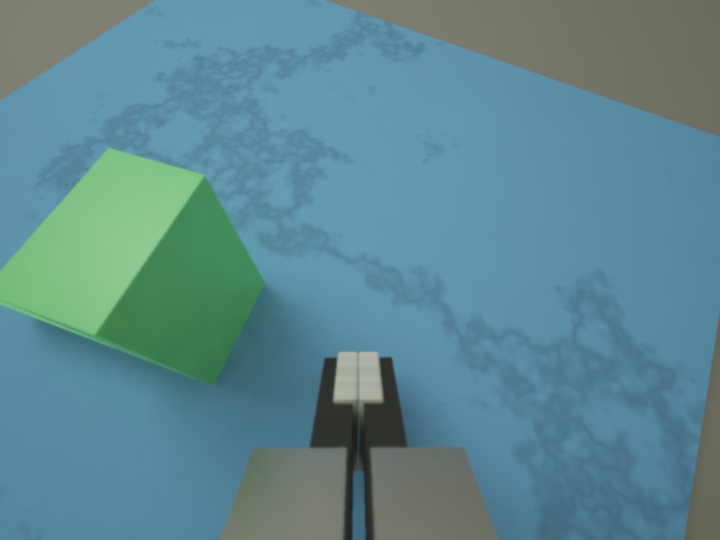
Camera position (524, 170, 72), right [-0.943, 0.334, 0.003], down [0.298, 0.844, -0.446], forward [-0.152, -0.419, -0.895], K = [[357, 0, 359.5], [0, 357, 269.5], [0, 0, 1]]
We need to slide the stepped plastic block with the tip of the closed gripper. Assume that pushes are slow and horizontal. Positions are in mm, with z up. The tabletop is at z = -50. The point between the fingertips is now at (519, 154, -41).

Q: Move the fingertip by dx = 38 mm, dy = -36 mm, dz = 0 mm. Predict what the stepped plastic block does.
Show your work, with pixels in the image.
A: The push goes from (358, 384) to (215, 318).
In the image, it goes mostly left.
The center of mass is at (146, 283). Projected to the push's height, it's at (167, 300).
The push's line passes through the center of mass.
Pushing left, through the center of mass, slides it with almost no turn.
Answer: It slides along with almost no turn.

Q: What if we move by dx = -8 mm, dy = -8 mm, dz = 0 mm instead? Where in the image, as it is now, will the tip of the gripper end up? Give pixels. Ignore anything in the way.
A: (374, 350)
